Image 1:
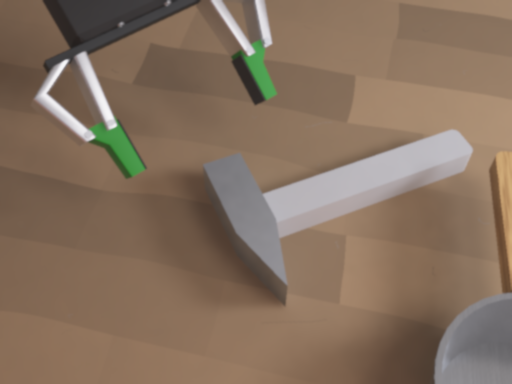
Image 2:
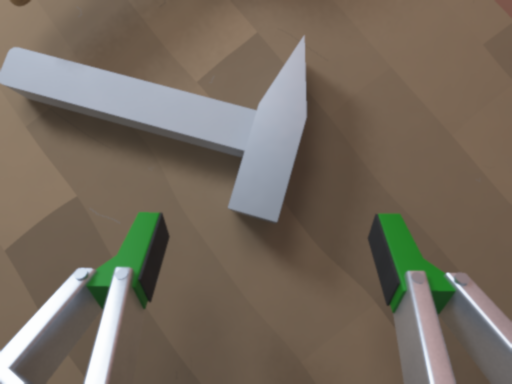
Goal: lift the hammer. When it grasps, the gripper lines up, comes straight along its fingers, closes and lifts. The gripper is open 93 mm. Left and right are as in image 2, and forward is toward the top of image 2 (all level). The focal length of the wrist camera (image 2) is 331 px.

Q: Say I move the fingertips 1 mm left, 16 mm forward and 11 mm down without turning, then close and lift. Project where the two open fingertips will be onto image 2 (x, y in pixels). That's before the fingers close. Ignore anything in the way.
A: (172, 193) and (360, 194)

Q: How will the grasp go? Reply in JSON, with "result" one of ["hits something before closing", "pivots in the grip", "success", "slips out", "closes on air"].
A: {"result": "closes on air"}

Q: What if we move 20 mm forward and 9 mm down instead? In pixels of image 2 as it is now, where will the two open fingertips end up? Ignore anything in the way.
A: (173, 184) and (363, 184)

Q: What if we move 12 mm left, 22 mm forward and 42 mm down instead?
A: (168, 189) and (325, 190)

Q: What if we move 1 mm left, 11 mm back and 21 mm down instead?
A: (175, 247) and (356, 249)

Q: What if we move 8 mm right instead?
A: (183, 224) and (388, 226)

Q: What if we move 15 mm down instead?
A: (175, 225) and (362, 227)

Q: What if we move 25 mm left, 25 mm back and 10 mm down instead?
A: (118, 277) and (312, 279)
